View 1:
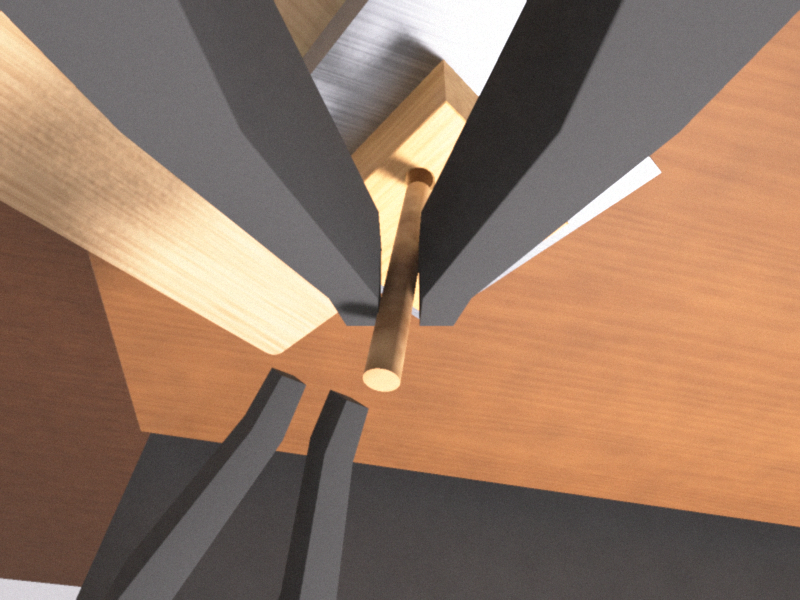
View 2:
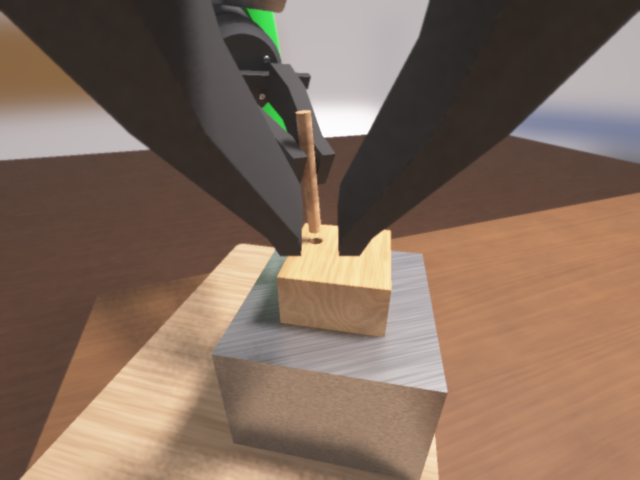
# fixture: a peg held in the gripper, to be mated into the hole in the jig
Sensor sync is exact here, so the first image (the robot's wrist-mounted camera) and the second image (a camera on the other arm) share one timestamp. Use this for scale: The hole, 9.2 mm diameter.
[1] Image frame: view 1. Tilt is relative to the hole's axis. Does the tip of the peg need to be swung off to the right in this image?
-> No.
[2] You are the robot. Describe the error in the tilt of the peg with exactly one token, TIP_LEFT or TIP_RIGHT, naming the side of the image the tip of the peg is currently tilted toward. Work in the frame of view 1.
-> TIP_RIGHT
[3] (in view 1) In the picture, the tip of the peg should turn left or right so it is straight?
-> left
